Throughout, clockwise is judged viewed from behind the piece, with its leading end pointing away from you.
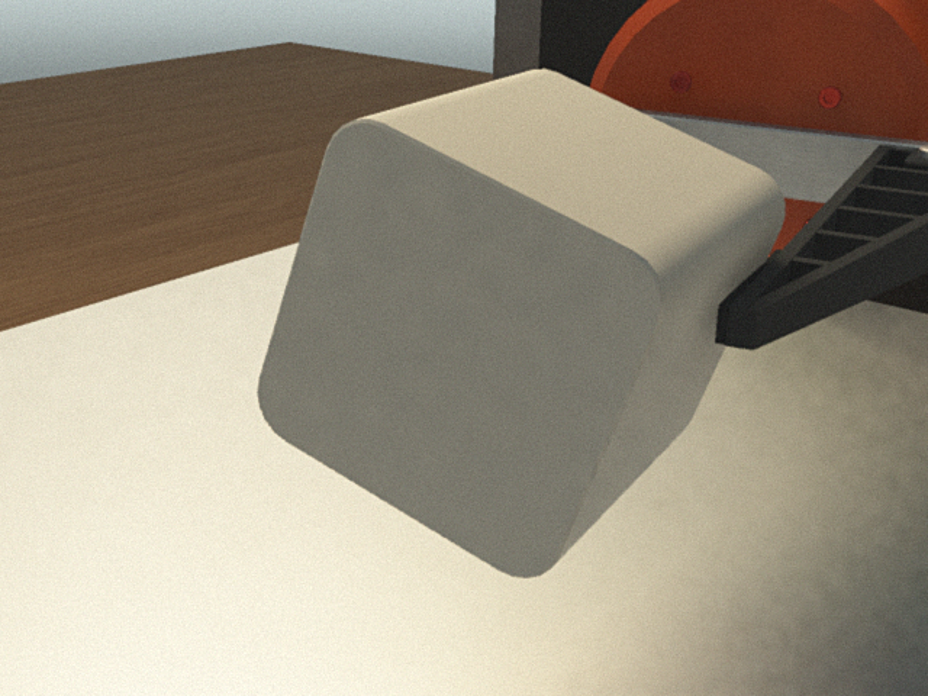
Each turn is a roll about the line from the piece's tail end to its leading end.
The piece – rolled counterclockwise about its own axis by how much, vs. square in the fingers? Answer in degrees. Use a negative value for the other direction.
18

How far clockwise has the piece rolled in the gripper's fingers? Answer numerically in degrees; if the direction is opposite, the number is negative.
-18
